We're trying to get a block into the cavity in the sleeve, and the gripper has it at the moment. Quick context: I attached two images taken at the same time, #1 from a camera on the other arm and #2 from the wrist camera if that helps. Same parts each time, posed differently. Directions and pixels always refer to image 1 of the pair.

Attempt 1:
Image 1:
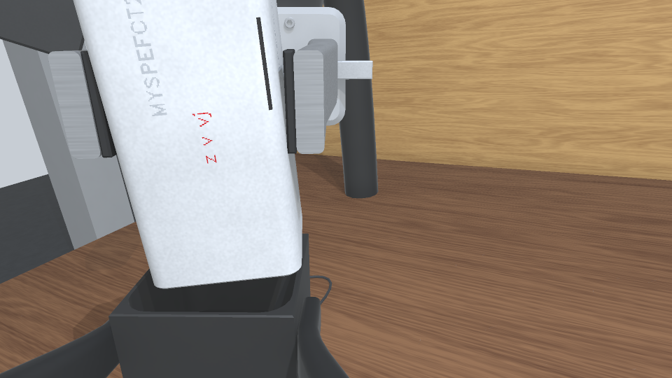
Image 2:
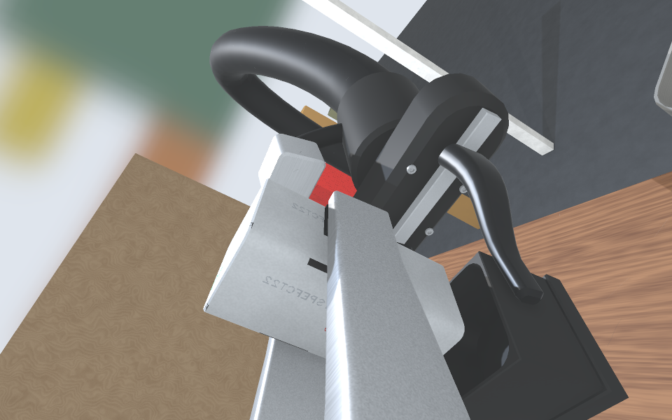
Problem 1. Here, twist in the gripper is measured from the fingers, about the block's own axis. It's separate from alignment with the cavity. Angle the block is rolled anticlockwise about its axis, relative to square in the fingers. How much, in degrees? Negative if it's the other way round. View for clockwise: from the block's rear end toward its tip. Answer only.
0
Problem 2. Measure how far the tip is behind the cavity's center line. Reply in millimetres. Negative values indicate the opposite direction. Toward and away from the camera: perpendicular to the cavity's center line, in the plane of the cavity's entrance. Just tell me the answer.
-6.2
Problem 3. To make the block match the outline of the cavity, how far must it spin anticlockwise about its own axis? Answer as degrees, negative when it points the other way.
-5
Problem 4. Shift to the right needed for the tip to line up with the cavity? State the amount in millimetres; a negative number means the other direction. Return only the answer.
-3.9
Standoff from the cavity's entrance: 9.4 mm

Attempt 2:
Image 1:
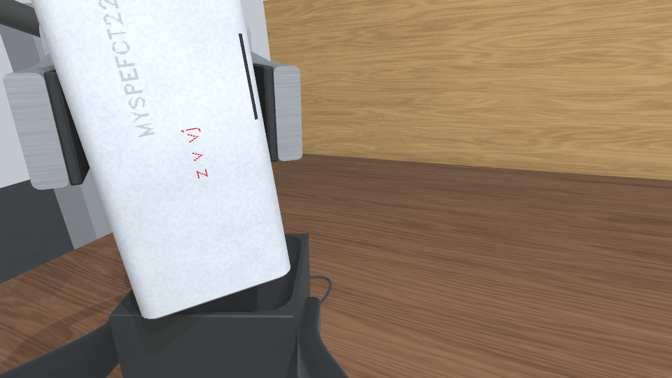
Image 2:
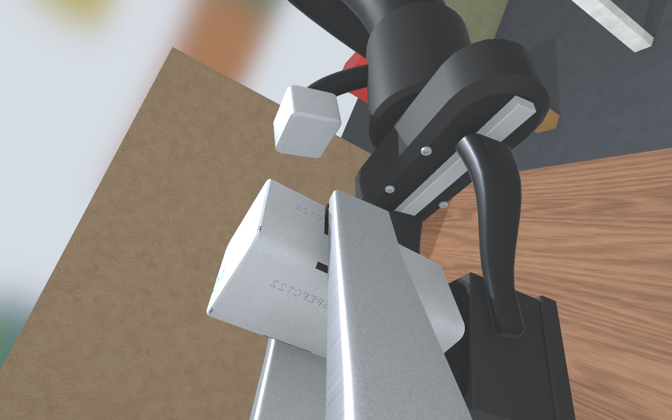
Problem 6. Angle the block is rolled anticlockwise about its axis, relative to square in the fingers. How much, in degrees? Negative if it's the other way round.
0
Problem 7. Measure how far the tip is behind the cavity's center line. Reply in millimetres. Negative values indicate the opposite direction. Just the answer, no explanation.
-7.0
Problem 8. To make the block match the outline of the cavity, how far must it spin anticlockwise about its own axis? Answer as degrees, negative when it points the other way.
-24
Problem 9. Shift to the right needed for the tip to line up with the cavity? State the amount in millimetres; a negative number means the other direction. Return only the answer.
3.5
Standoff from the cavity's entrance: 5.3 mm

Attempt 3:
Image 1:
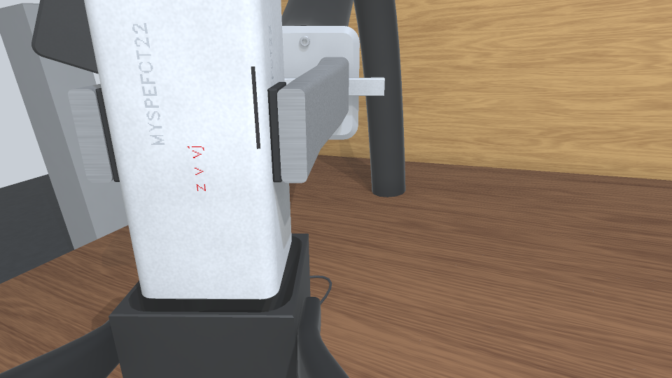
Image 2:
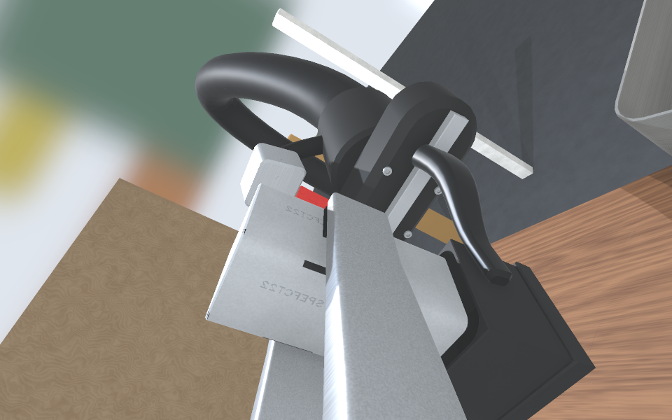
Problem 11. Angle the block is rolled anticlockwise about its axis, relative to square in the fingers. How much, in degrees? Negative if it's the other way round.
0
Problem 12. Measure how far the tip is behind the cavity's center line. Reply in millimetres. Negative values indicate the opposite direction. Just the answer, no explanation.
0.0
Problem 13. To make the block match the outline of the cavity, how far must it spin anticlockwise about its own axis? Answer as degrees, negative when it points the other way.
0
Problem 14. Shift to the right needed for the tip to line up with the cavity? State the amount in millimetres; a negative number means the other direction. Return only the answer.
0.0
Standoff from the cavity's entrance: 0.9 mm

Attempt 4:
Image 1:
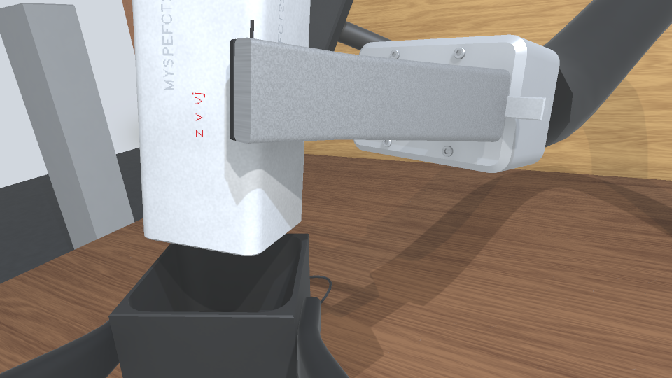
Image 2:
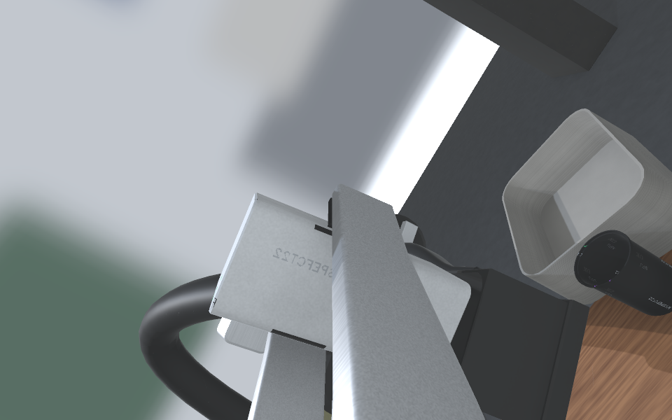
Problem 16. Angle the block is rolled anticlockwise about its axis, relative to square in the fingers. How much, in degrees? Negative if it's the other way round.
28
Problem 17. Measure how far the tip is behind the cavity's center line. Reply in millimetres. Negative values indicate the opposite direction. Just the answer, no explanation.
7.6
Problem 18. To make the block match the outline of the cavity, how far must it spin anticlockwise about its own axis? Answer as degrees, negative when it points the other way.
15
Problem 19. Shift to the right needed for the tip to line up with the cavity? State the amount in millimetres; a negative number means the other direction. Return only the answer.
-2.2
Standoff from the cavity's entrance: 9.1 mm

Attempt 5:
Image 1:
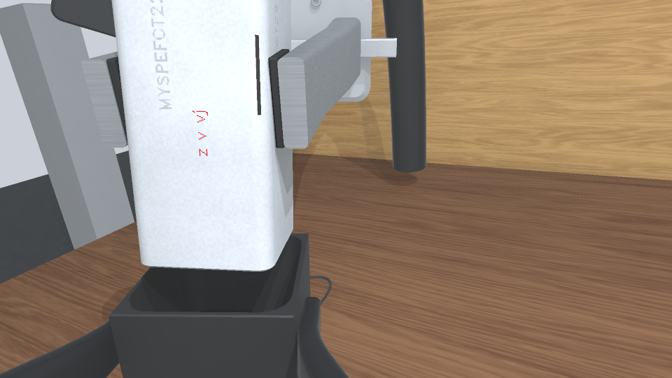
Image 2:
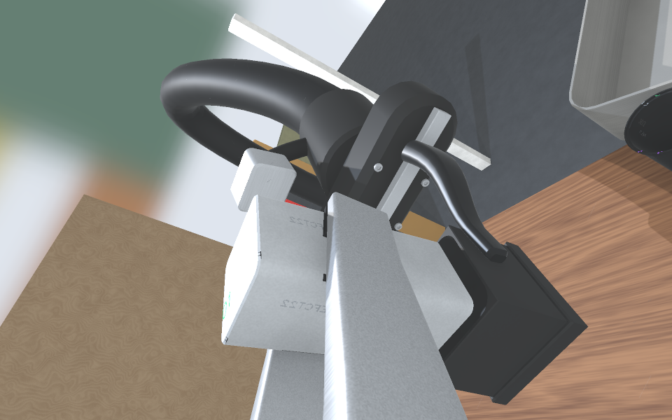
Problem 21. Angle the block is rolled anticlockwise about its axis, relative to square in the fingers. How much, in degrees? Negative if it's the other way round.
0
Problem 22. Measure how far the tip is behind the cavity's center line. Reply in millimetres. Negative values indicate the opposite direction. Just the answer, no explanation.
3.3
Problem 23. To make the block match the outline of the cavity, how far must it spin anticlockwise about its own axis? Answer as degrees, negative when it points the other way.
3
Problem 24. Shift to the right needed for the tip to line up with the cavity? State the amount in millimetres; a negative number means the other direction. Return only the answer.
-0.7
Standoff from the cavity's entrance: 6.0 mm

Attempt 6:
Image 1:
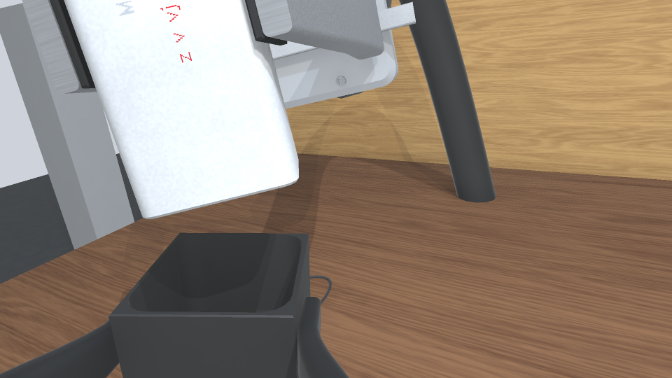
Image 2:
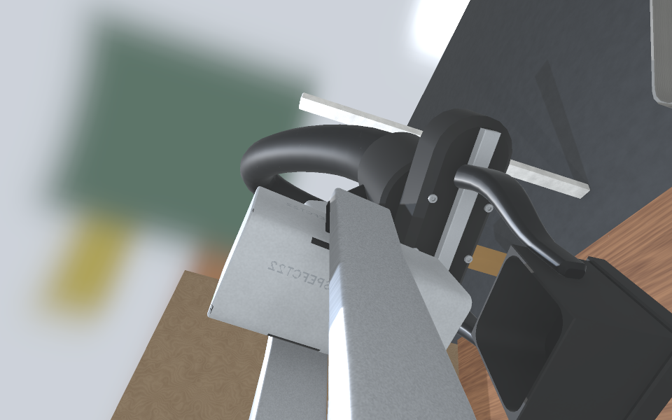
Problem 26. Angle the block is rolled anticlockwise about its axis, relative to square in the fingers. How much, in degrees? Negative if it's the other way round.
16
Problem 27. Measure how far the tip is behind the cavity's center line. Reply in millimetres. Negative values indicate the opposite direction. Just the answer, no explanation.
-6.9
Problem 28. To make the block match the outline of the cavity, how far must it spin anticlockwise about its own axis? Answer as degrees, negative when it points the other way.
-7
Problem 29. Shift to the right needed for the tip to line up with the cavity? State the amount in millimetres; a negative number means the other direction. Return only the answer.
-4.0
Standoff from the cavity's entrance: 28.2 mm
